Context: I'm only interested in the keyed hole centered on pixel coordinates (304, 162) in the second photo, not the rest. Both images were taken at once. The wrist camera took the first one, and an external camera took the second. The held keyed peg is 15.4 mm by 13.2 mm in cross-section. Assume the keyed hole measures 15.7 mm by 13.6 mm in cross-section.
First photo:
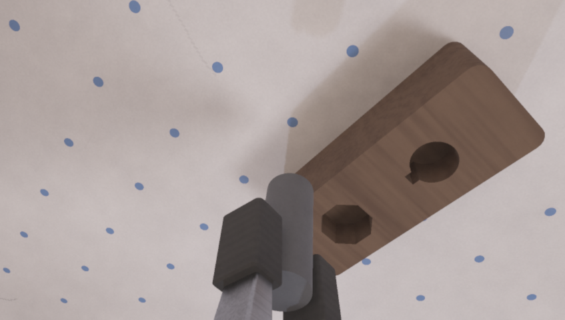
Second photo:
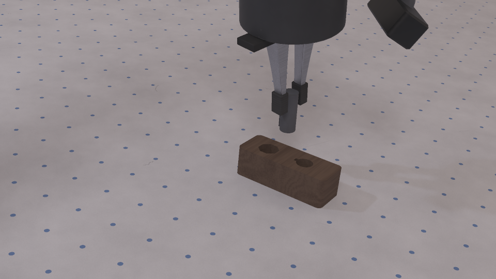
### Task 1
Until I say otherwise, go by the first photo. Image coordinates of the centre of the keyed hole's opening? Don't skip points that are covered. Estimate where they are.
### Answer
(434, 162)

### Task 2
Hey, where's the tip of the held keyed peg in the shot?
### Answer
(290, 192)

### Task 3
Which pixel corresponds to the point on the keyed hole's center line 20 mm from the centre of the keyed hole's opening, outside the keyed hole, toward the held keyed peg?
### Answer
(451, 204)

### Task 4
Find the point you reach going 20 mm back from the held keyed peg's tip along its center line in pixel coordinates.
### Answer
(285, 242)

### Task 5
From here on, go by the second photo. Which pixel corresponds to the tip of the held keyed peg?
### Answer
(287, 129)

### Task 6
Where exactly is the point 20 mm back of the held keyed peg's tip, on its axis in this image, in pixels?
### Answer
(289, 108)

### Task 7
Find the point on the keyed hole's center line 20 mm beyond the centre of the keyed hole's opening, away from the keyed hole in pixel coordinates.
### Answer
(307, 140)

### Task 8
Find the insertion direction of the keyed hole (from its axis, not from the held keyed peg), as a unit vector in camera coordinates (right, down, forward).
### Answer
[-0.09, 0.89, 0.46]

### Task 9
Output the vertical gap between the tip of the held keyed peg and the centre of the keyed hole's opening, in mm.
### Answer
9.2

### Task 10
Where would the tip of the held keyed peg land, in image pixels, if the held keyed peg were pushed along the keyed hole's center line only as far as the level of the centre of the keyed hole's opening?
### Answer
(286, 139)

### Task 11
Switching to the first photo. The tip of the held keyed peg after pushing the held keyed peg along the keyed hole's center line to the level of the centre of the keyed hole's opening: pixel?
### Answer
(293, 175)

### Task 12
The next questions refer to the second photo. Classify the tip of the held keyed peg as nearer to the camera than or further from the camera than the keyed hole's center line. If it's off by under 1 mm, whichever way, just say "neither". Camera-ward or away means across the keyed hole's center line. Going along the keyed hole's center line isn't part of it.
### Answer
further

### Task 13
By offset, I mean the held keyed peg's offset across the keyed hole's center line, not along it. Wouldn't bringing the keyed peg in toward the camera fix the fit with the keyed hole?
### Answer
Yes

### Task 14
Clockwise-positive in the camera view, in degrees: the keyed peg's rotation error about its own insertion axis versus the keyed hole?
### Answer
12°

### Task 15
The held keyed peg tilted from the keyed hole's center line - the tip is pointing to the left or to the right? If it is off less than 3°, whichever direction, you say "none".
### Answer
none

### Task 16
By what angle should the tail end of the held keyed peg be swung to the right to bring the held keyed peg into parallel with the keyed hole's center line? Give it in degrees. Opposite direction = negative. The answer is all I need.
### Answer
+2

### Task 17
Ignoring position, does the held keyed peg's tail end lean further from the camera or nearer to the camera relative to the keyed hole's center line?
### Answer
nearer

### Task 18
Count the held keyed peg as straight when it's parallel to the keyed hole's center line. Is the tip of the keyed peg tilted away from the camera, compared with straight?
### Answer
Yes
